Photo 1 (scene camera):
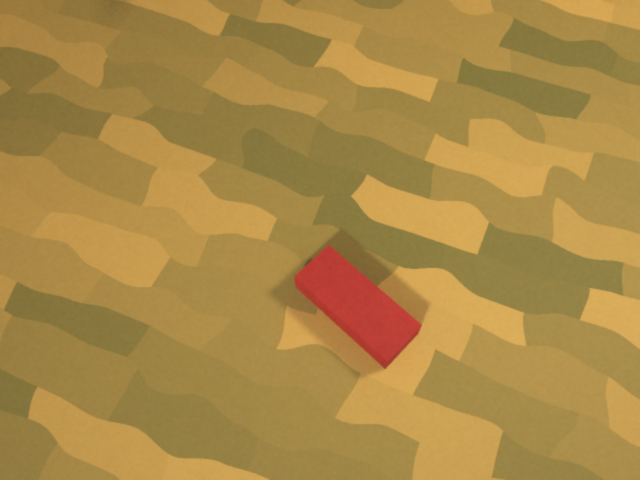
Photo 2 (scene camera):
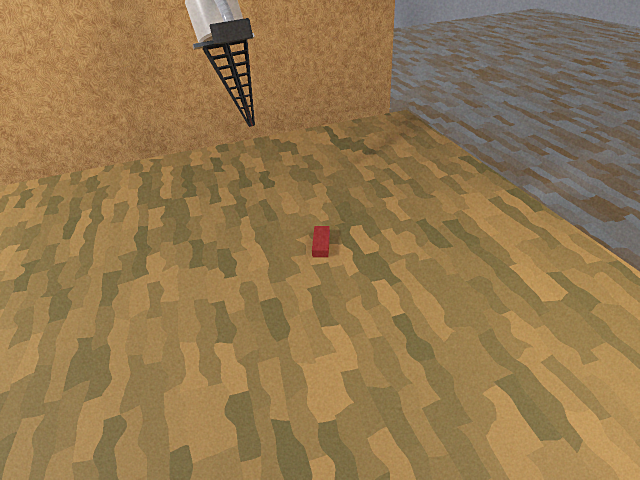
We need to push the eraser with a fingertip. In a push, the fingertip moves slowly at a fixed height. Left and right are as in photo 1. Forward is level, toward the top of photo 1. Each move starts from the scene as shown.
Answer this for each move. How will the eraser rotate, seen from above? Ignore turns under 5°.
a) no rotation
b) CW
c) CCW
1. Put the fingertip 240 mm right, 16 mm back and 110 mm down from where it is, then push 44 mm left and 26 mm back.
b
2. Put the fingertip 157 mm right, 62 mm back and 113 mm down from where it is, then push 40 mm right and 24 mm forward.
c
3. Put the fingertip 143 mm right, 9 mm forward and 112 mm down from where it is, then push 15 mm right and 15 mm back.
a
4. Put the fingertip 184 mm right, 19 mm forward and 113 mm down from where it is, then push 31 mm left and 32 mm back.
c
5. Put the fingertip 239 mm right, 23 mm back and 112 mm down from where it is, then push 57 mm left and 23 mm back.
b
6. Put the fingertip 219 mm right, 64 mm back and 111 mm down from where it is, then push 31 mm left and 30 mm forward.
a
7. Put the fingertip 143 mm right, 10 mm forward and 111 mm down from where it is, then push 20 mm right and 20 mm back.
a
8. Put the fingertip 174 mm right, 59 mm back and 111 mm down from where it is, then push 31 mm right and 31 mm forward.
c
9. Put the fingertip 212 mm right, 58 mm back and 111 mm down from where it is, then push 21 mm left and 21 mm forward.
a
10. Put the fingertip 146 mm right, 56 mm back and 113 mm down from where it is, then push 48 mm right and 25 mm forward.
c
